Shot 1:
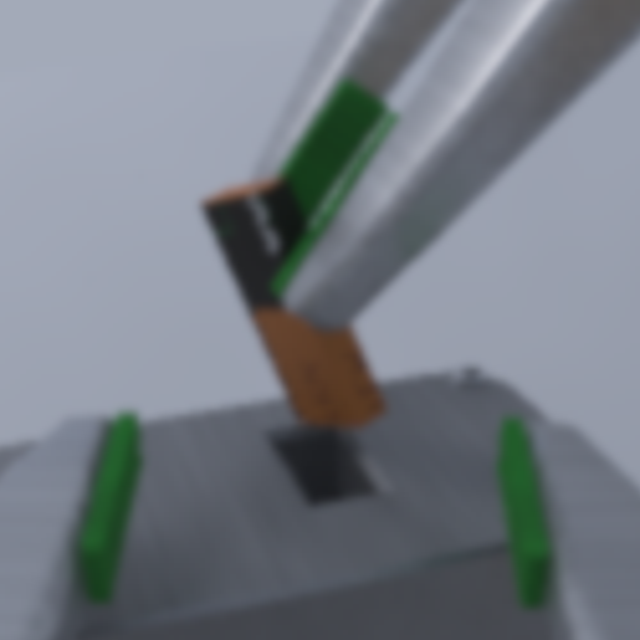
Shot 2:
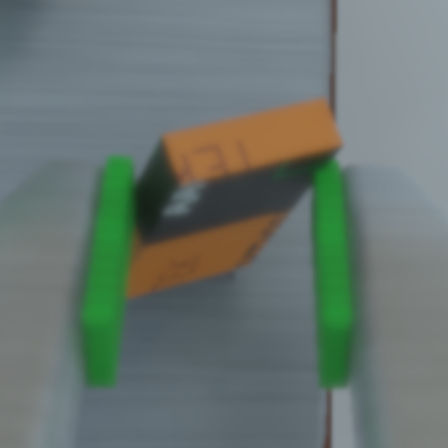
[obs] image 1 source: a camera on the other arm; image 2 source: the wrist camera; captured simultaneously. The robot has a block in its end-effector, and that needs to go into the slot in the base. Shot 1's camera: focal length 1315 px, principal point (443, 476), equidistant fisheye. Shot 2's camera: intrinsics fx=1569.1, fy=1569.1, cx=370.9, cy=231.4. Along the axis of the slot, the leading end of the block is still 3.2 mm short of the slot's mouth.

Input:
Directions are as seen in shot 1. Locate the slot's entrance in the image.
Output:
(325, 459)

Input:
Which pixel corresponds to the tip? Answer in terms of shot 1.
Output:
(341, 417)

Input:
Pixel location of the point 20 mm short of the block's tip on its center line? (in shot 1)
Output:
(277, 271)

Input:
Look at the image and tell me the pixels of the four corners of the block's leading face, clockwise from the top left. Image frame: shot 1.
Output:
(297, 422), (325, 405), (388, 411), (360, 429)

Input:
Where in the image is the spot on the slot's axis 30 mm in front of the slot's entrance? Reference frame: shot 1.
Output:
(314, 222)

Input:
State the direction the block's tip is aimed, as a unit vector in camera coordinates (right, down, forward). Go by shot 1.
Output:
[0.36, 0.86, 0.36]

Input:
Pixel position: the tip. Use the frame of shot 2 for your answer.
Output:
(173, 263)

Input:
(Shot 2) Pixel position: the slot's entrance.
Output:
(131, 229)

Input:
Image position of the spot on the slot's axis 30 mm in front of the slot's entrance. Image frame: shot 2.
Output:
(122, 207)

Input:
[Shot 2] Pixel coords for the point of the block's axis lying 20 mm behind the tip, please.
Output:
(222, 188)

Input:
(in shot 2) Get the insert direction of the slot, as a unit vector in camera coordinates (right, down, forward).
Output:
[-0.13, 0.06, 0.99]

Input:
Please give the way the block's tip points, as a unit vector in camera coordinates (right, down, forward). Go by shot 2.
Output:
[-0.33, 0.35, 0.88]

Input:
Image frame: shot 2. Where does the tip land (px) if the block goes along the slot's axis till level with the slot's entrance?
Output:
(173, 264)

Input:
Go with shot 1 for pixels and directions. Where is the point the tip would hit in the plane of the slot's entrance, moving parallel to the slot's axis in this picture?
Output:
(342, 439)

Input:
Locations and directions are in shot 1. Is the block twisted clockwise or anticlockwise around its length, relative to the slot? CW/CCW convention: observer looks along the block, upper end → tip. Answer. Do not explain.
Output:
anticlockwise

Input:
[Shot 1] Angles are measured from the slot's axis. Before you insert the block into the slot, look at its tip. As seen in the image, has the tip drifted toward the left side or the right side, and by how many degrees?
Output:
The right side, 20 degrees

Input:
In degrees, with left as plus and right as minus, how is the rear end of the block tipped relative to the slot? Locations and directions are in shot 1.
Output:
+20°

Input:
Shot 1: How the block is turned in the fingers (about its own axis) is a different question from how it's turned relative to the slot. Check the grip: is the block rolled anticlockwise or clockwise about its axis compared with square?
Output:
anticlockwise

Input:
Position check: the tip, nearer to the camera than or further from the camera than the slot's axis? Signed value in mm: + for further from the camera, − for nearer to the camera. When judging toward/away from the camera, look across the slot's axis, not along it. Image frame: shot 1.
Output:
5.1

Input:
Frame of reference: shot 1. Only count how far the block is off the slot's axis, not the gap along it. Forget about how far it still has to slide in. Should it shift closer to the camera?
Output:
Yes

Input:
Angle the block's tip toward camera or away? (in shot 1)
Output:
away

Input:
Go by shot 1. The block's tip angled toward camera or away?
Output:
toward

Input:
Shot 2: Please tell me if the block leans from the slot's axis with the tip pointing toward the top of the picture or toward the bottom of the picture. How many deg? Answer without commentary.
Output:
17° down
